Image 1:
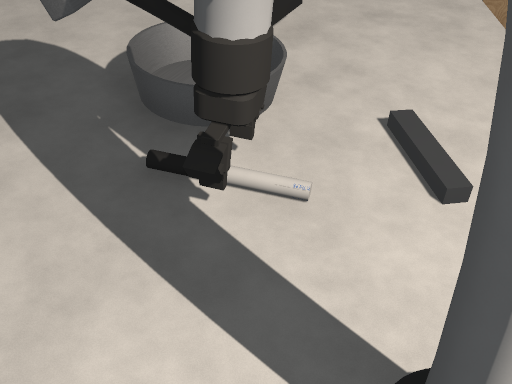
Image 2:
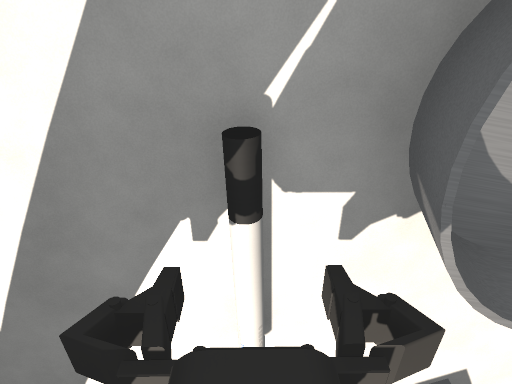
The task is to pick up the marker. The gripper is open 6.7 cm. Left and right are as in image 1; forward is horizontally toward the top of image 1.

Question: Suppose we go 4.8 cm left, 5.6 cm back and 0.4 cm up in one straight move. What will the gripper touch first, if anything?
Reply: Nothing
